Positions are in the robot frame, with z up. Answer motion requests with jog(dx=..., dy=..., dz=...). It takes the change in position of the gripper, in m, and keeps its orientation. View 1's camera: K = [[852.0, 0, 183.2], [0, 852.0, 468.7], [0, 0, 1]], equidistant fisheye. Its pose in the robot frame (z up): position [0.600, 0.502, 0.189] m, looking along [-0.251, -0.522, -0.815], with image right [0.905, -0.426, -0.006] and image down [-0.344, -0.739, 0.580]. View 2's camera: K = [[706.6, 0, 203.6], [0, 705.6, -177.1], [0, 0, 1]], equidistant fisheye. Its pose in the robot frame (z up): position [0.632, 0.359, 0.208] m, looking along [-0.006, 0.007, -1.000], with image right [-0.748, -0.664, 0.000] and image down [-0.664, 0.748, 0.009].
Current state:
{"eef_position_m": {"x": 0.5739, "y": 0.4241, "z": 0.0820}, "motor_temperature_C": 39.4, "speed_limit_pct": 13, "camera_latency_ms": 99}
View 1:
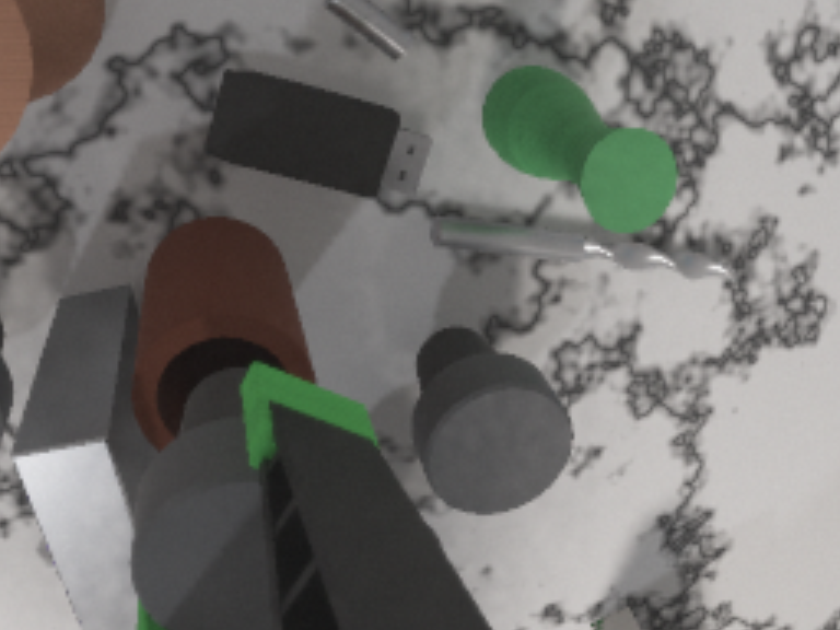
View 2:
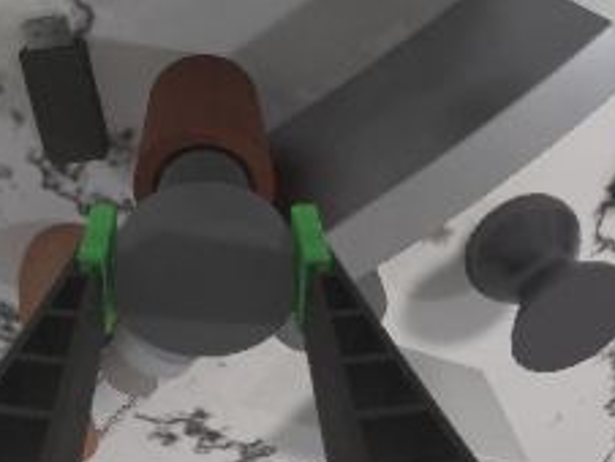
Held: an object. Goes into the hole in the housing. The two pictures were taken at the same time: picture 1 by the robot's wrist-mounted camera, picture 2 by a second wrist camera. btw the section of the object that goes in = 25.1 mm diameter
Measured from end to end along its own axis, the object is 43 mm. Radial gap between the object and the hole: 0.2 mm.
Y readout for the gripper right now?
0.4241
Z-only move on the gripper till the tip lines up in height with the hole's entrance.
jog(dx=0.0000, dy=0.0000, dz=-0.0039)
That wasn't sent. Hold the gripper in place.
jog(dx=0.0000, dy=0.0000, dz=0.0000)
